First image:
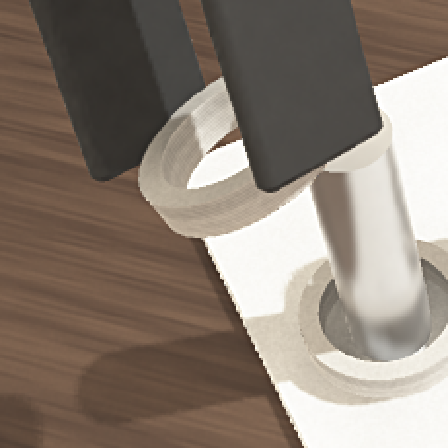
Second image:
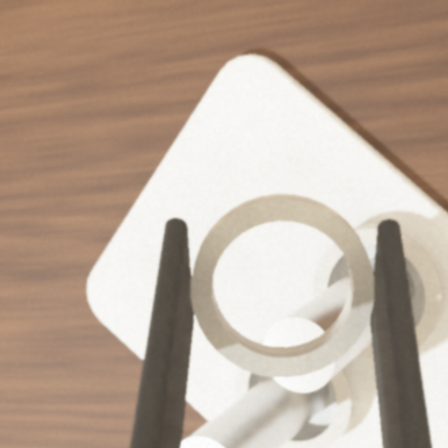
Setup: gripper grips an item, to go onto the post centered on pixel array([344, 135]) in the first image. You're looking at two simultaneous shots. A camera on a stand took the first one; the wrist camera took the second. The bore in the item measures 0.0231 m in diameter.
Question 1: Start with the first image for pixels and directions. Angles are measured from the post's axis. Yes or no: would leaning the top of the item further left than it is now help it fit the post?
no

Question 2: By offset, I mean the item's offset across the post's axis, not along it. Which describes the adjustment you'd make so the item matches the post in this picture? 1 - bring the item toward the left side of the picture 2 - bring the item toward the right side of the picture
2

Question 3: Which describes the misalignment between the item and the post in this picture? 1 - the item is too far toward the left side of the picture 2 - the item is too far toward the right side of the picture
1

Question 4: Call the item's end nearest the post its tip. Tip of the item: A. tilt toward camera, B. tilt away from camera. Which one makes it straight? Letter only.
B

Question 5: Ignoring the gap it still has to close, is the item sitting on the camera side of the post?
Yes
